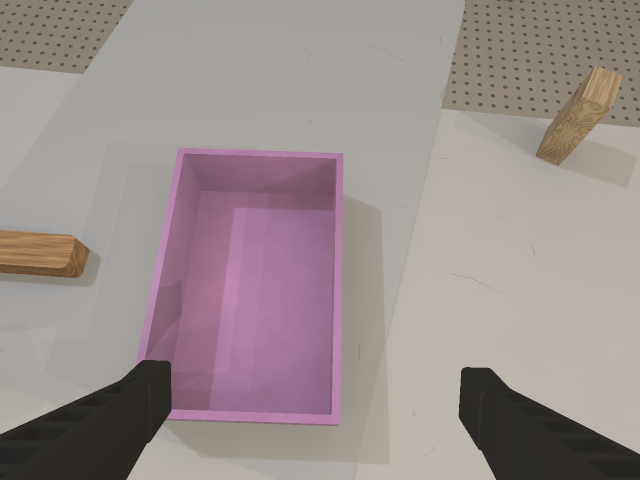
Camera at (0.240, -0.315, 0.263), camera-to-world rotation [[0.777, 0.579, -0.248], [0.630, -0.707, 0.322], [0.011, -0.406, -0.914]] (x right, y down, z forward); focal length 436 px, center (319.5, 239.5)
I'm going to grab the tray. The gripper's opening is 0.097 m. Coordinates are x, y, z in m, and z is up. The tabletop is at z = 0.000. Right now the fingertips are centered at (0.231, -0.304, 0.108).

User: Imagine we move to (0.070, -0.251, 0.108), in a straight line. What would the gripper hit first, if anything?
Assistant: Nothing

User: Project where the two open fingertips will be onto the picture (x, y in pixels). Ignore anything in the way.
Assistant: (16, 66) and (224, 71)

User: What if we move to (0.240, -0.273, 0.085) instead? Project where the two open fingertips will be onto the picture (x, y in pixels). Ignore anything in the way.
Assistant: (259, 343) and (499, 349)

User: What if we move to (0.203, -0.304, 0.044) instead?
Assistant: (170, 360) and (369, 365)

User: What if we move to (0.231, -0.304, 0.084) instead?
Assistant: (190, 393) and (440, 398)
